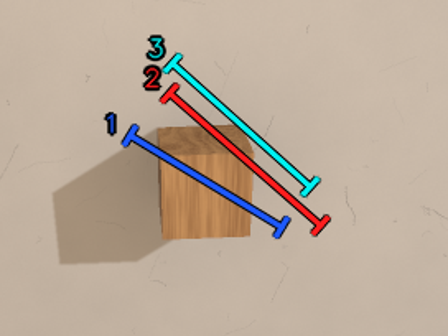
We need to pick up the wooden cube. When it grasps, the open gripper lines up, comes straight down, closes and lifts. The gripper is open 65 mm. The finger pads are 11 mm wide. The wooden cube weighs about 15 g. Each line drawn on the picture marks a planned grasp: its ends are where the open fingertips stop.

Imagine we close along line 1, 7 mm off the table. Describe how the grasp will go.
It's held firmly, and lifts cleanly.
